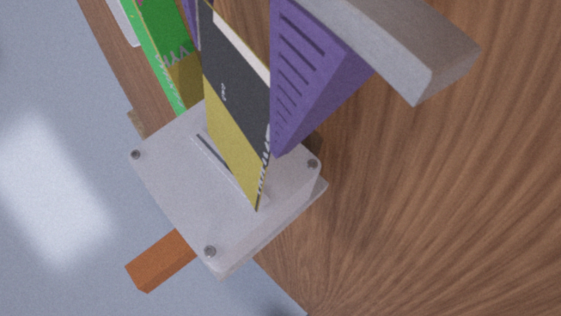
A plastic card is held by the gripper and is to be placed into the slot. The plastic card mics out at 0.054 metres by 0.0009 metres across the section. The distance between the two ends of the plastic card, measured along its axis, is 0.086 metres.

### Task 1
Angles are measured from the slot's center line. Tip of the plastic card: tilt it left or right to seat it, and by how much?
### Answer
Right by 6°

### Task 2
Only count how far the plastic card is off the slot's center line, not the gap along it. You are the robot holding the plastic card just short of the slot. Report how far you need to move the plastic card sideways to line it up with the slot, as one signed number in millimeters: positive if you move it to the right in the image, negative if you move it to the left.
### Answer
-1.9 mm

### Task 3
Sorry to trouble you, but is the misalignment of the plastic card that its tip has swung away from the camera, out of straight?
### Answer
No

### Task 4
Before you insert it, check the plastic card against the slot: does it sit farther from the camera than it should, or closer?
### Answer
Closer

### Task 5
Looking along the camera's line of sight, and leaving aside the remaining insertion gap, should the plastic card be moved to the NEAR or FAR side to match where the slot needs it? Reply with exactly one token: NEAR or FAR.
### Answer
FAR

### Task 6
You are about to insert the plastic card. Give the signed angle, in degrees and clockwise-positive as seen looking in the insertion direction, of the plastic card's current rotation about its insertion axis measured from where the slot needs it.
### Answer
+12°

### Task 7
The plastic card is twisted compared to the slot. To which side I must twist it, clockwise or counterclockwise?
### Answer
Counterclockwise

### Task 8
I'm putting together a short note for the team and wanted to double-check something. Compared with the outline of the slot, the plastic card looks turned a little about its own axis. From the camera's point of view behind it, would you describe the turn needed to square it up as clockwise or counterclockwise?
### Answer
Counterclockwise
